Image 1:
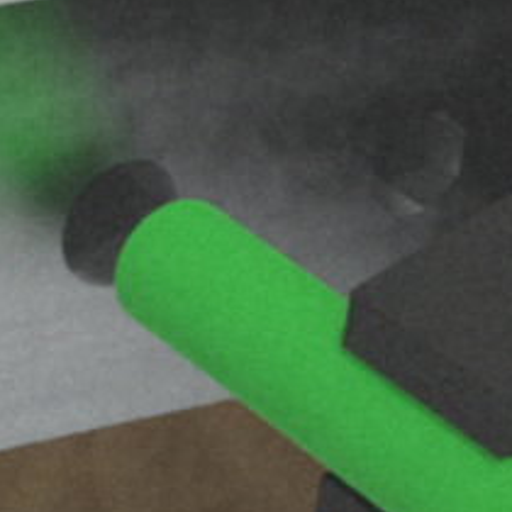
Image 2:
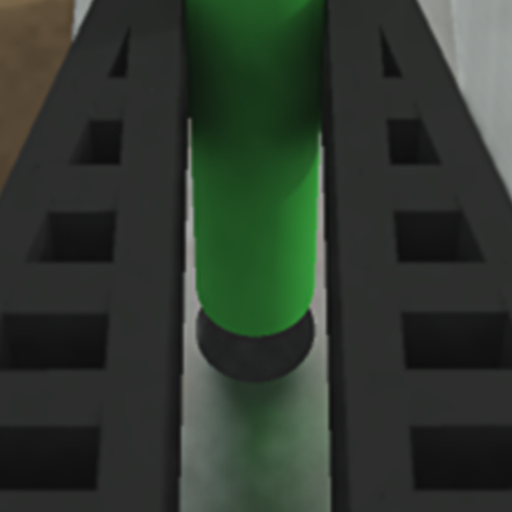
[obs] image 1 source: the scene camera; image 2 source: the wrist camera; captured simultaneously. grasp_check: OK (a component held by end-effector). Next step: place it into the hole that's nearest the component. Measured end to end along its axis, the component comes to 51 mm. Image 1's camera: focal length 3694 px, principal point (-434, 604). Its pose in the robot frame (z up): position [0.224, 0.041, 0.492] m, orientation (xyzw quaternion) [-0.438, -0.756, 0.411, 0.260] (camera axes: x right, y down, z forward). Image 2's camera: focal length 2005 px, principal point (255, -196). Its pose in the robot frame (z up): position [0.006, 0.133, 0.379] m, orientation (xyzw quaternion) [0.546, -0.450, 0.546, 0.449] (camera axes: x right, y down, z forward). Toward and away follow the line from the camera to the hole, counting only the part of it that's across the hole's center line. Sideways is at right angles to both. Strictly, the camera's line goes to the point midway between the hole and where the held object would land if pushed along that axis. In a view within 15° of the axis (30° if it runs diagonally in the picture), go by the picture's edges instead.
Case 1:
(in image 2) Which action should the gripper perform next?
It's lined up and straight, so guide it straight in.
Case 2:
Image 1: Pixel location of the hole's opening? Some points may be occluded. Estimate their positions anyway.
(120, 223)
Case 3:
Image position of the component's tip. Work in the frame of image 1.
(161, 254)
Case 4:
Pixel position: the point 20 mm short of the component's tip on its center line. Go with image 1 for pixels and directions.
(333, 380)
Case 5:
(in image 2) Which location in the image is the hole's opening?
(255, 328)
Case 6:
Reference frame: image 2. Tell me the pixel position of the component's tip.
(255, 292)
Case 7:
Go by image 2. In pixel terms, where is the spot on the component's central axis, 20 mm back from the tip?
(255, 140)
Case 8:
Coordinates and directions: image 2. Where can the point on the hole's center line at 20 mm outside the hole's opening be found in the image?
(254, 183)
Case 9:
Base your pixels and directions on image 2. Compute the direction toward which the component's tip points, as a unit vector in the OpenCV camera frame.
[0.00, 0.72, 0.69]
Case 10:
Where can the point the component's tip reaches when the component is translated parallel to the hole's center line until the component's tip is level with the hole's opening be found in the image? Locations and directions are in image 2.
(255, 328)
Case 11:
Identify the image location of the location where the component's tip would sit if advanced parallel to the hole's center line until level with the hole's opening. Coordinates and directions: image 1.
(119, 223)
